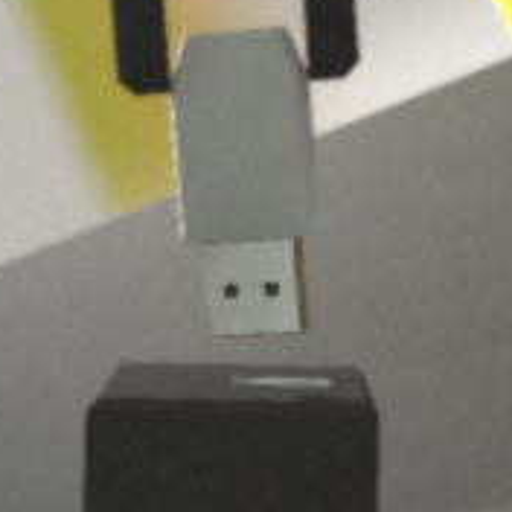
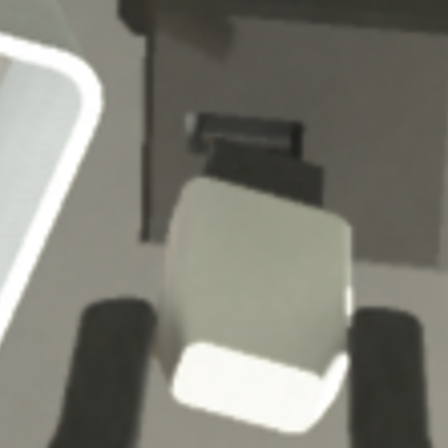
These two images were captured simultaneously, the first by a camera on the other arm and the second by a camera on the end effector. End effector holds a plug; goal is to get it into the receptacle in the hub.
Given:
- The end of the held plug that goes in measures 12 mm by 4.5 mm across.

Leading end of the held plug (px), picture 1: (259, 333)
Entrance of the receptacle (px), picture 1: (281, 381)
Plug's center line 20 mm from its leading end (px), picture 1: (247, 175)
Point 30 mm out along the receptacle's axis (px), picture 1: (287, 143)
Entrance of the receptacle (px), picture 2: (245, 137)
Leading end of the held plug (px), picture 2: (263, 168)
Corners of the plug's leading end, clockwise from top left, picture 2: (215, 133), (325, 166), (311, 202), (202, 170)
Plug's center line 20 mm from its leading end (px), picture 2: (256, 273)
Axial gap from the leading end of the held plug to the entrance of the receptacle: 6.0 mm
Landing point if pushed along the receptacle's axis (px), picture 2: (271, 141)
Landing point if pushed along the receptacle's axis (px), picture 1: (258, 380)
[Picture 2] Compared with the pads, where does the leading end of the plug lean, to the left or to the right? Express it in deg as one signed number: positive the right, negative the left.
0.0
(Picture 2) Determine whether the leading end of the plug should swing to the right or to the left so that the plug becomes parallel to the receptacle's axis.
Right
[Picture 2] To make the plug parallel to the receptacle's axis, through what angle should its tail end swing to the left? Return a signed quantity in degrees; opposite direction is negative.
6.1
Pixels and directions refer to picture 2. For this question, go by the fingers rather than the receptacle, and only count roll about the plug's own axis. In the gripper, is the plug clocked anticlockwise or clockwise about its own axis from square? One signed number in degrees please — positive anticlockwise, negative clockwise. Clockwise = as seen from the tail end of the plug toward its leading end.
-15.8
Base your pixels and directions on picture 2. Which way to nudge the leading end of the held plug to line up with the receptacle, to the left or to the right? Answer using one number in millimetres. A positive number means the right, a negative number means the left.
-2.8
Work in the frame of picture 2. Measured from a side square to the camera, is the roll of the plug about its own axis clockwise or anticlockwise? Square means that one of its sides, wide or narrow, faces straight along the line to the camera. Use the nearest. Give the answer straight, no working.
Clockwise
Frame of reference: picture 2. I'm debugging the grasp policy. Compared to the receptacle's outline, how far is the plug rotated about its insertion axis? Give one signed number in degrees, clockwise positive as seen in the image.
15.8°
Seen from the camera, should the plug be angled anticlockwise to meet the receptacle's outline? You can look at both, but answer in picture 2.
Yes
